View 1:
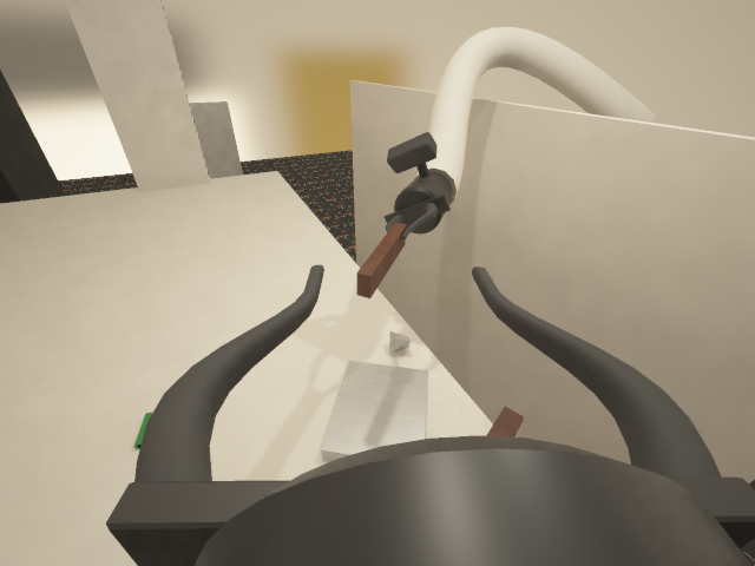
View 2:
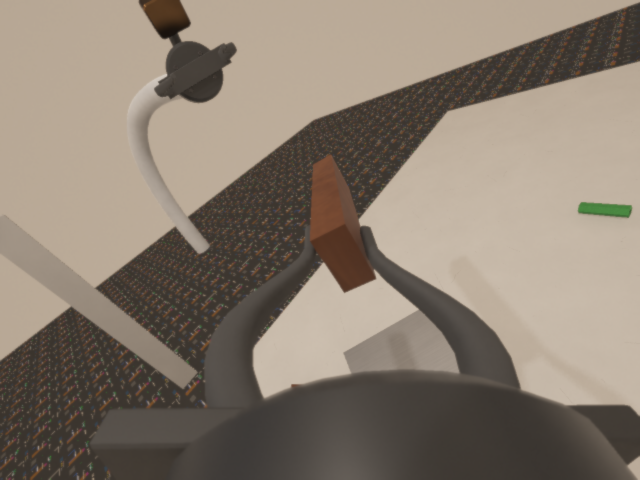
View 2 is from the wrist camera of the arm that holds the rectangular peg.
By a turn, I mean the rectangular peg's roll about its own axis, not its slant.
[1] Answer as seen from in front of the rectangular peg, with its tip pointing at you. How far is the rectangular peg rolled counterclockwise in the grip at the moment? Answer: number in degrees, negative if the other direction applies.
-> -31
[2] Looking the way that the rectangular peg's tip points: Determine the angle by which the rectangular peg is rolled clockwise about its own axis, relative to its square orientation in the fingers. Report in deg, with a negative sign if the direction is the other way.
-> -31
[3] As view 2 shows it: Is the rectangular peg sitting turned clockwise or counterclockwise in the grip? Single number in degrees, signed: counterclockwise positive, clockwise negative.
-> 31
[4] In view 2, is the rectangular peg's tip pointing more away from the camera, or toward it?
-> away
